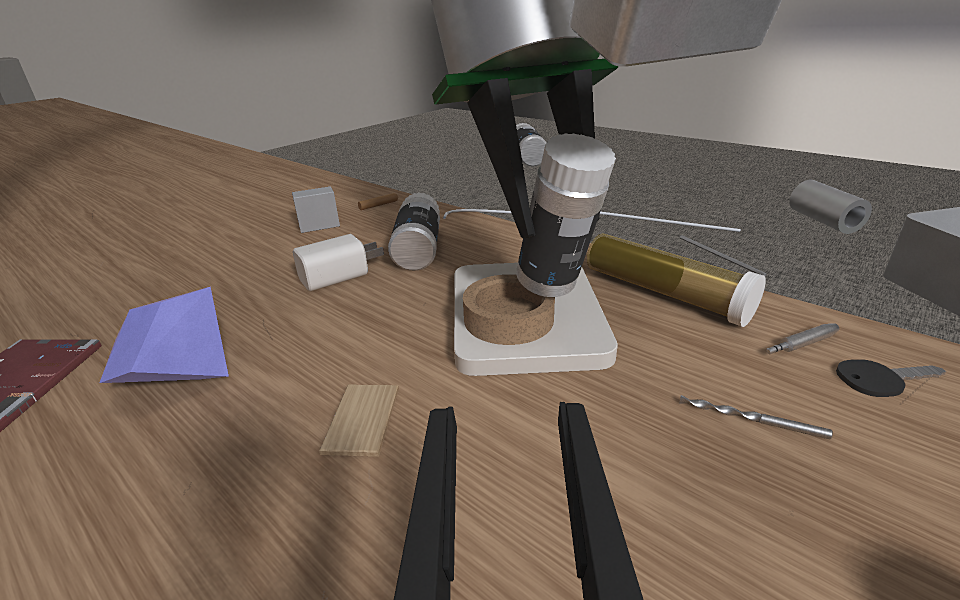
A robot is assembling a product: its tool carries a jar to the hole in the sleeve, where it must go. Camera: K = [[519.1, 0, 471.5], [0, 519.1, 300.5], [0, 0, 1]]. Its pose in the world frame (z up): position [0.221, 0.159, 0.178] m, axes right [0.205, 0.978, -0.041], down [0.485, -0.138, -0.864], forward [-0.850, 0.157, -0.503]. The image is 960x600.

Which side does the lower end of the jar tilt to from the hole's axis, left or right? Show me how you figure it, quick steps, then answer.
Lower end at (545, 277)
50 mm back along its center line: (564, 208)
If it were straight, that would be at (548, 196)
The difference has a component of 15.4 px right
At about 1.9 px/mm, that's 15.4 / 1.9 = 8.1 mm
Its rear end leans asin(8.1 / 50) = 9° that way, so its lower end points left
=> Left

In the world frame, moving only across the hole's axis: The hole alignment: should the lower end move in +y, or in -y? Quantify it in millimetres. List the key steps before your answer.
Move right ≈ -21.6 mm, along [0.30, 0.95, 0.00]
Move away from the camera ≈ -10.8 mm, along [-0.95, 0.30, 0.00]
y: -21.6 × 0.95 + -10.8 × 0.3 = -23.8 mm
=> 23.8 mm -y

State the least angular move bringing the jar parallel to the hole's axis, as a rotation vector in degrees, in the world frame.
[5, -17, 0]

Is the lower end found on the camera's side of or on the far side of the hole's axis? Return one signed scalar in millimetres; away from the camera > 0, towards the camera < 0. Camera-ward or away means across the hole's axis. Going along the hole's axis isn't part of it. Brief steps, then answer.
Lower end at (545, 277), hole at (508, 295)
Gap along the axis ≈ 6.2 mm
Pushed straight in, it lands at (545, 287)
Its miss has a component of 8.9 px away from the camera
Scale that way ≈ 0.83 px/mm
Offset = 8.9 / 0.83 = 10.7 mm
=> 10.7

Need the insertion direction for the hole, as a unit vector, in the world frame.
[0.00, 0.00, -1.00]

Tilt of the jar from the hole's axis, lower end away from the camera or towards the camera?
Away

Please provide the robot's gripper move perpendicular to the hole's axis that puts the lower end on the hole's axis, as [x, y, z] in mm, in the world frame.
[3.9, -23.8, 0.0]

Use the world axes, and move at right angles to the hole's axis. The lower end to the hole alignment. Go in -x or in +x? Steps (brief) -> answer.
Move right ≈ -21.6 mm, along [0.30, 0.95, 0.00]
Move away from the camera ≈ -10.8 mm, along [-0.95, 0.30, 0.00]
x: -21.6 × 0.3 + -10.8 × -0.95 = 3.8 mm
=> +x
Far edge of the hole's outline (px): (509, 279)
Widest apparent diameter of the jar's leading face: 54 px
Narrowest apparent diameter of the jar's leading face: 36 px
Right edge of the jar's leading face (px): (572, 281)
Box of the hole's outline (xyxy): [475, 279, 541, 312]
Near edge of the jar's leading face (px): (544, 296)
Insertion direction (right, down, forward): [0.04, 0.86, 0.50]
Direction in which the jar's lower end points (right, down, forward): [-0.10, 0.69, 0.72]
